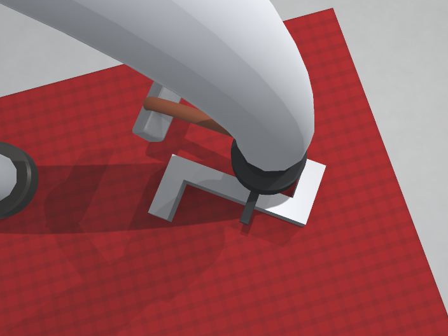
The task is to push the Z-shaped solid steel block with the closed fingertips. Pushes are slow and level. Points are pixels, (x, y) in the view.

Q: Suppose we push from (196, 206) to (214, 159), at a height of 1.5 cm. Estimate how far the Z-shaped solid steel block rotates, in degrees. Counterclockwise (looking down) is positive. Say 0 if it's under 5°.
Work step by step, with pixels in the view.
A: In the view, it goes mostly up.
The center of mass is at (238, 190).
The push's line passes left of the center of mass.
Pushing up, left of the center of mass, turns it clockwise.
Answer: -24
